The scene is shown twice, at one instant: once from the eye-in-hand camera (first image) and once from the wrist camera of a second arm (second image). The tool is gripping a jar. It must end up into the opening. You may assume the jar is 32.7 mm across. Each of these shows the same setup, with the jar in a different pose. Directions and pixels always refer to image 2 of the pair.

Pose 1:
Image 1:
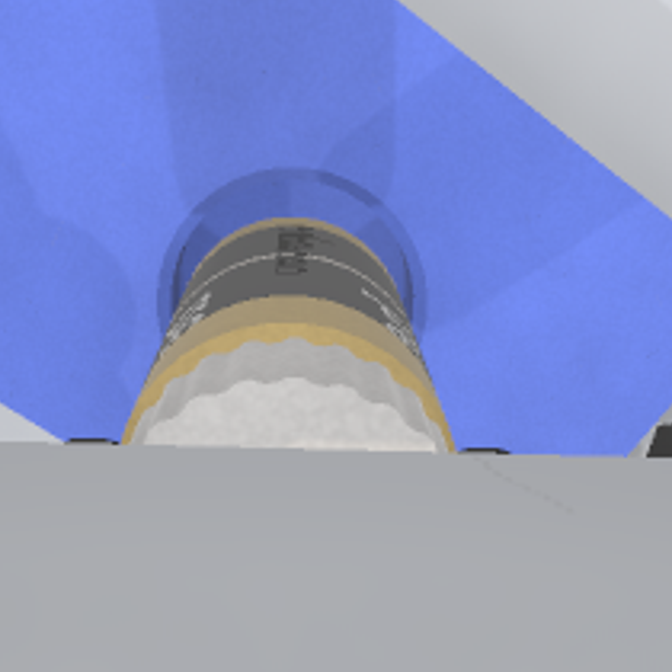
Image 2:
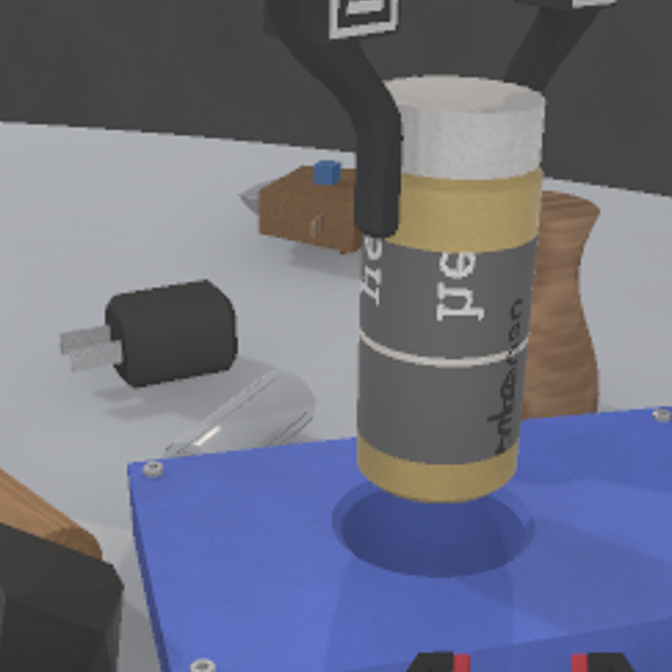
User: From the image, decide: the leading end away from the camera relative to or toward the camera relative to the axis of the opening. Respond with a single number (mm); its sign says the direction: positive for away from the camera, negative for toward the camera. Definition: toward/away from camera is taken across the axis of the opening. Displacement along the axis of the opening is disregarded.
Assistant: 0.0

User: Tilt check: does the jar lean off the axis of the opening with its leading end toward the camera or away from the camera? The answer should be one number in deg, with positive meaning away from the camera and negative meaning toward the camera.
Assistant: 0.0

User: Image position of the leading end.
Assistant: [436, 468]

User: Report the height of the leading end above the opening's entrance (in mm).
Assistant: 12.5 mm

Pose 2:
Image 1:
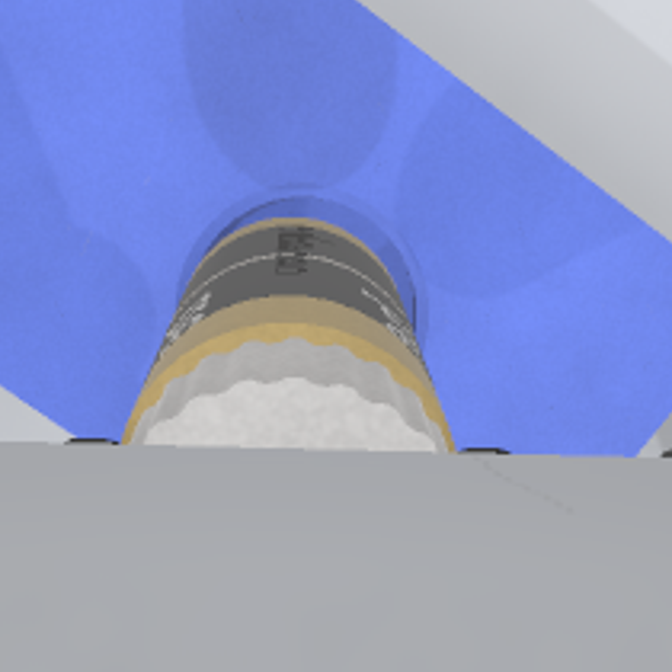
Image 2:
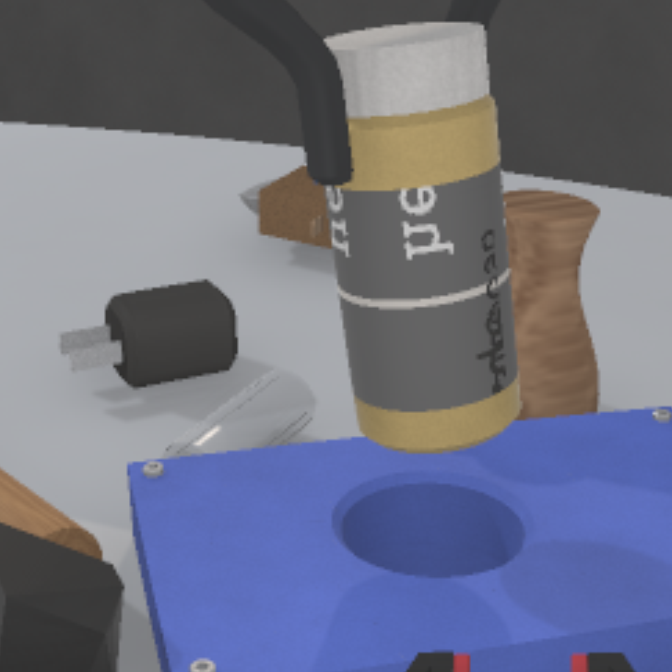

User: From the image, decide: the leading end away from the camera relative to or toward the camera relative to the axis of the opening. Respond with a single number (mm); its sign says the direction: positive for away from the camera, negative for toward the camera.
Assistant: -0.2

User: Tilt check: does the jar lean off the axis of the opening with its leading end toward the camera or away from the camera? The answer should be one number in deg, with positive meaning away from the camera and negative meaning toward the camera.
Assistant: -2.1

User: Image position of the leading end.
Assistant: [440, 421]

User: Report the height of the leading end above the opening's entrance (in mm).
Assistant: 23.3 mm

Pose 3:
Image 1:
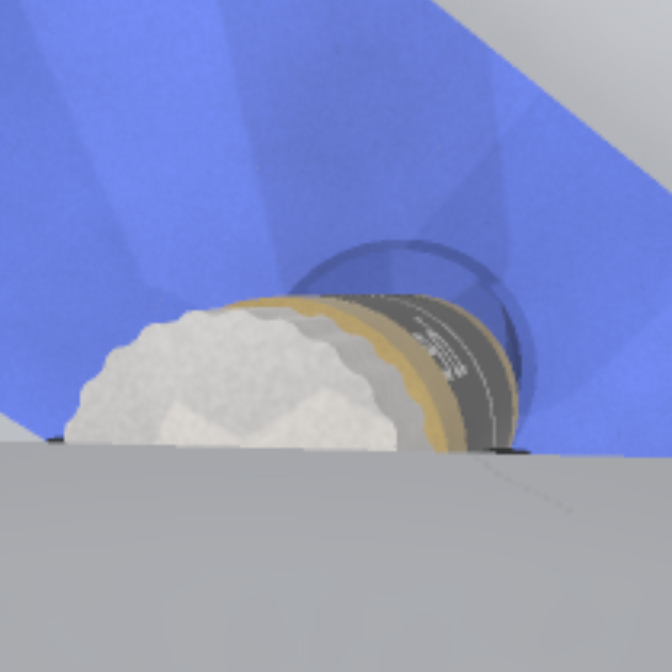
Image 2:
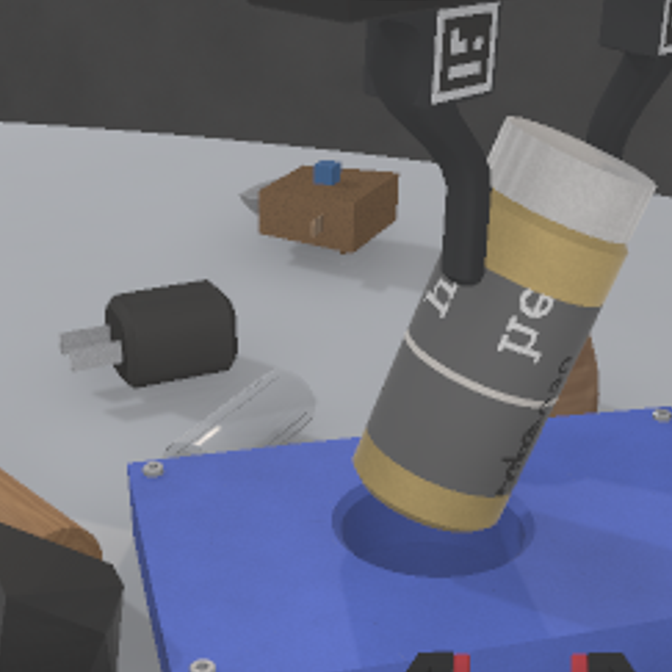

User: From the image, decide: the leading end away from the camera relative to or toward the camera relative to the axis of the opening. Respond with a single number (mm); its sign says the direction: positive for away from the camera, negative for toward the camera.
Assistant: 0.0

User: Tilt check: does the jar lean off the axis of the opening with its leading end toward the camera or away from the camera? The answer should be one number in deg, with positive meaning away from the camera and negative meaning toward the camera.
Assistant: -5.3

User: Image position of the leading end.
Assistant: [423, 493]

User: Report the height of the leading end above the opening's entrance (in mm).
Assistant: 6.4 mm

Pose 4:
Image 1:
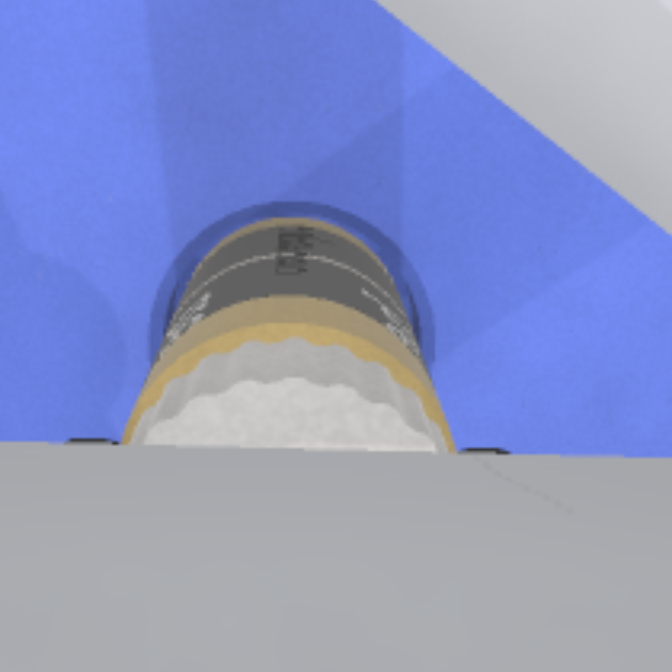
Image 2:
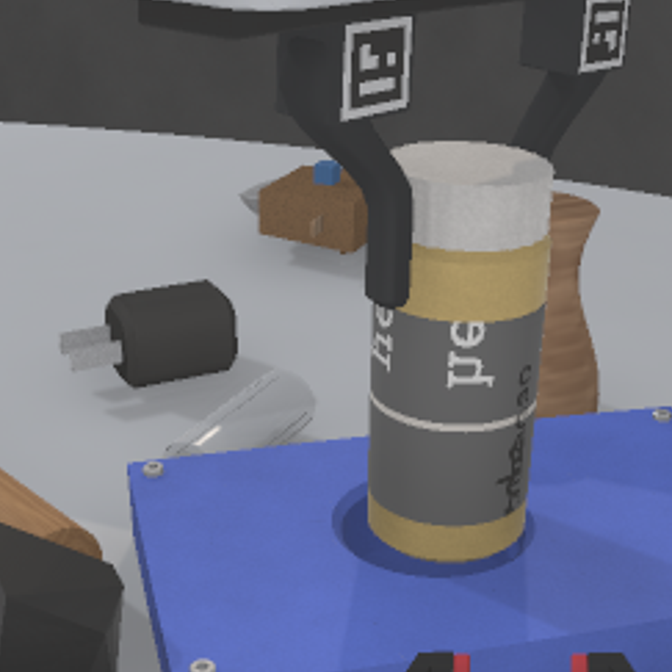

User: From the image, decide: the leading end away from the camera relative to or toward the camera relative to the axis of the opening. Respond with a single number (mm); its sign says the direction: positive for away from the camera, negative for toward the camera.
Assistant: -1.8

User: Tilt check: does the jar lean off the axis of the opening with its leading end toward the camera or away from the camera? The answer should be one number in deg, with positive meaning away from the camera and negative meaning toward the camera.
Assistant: 0.0

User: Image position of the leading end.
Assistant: [445, 525]

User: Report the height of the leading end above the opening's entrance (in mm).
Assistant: 0.2 mm

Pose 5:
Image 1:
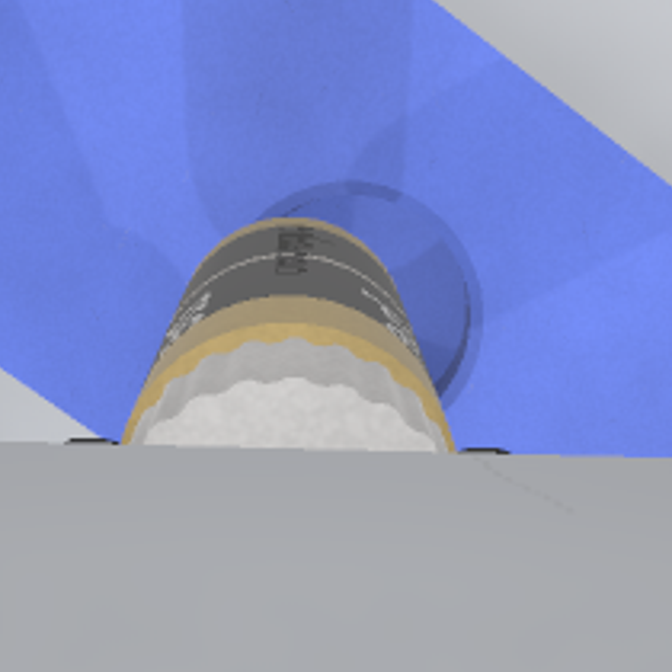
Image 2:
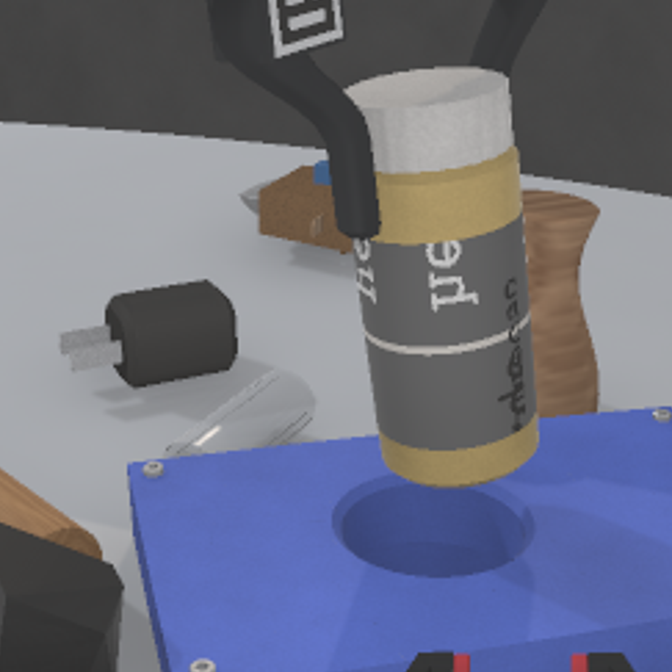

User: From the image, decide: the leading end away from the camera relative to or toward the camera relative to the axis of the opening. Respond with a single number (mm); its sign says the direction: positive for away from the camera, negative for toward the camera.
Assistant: +5.6

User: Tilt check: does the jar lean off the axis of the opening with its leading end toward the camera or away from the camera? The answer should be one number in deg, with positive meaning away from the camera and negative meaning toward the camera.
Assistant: +1.3

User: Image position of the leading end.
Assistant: [461, 452]

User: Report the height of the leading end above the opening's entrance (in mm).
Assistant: 13.5 mm
